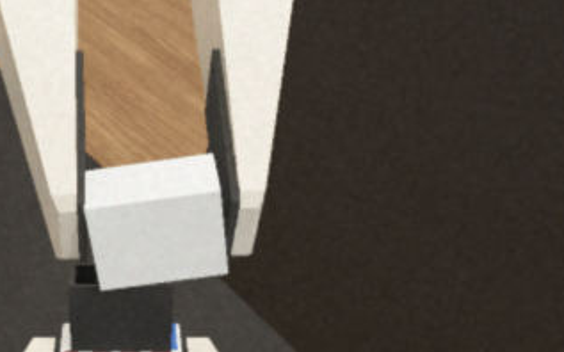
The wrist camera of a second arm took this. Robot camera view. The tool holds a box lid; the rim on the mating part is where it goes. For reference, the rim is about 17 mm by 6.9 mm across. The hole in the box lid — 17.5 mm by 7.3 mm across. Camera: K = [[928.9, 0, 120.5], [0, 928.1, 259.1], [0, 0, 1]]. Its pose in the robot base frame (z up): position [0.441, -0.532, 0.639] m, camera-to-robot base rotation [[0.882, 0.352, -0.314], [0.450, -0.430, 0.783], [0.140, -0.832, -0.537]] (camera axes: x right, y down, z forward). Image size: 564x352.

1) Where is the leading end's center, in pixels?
(162, 263)
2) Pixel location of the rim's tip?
(120, 274)
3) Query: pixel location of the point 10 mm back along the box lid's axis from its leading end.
(154, 214)
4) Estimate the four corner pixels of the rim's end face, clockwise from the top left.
(70, 263), (171, 263), (173, 286), (68, 286)
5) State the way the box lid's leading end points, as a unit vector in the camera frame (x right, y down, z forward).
[0.14, 0.77, 0.62]
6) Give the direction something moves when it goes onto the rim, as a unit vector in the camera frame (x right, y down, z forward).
[0.00, 0.85, 0.53]
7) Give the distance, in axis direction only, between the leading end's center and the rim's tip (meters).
0.0021
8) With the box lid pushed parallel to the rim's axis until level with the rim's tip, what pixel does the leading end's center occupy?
(161, 274)
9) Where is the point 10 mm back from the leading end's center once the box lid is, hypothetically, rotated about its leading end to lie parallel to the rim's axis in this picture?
(163, 209)
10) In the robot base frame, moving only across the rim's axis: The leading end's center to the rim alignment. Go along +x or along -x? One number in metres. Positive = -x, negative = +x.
0.0059
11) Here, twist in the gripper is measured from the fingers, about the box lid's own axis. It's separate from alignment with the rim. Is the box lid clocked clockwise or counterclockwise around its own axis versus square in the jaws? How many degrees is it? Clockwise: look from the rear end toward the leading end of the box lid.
0°
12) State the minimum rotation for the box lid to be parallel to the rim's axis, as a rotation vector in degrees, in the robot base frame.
[-10, 4, -1]
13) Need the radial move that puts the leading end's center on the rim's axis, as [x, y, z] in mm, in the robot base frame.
[-5.9, -3.1, -0.9]
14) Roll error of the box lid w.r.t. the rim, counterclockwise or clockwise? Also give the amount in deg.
2° counterclockwise
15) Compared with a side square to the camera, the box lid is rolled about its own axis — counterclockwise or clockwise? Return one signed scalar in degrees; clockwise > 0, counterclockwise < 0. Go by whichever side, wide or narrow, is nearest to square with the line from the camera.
1
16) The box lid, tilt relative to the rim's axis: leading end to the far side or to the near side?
far side
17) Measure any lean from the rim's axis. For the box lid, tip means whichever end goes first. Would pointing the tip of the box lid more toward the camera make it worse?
No
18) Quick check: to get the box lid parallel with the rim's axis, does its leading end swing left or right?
left
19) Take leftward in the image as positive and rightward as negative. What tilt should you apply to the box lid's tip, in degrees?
8°
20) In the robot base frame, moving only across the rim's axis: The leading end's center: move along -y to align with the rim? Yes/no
yes
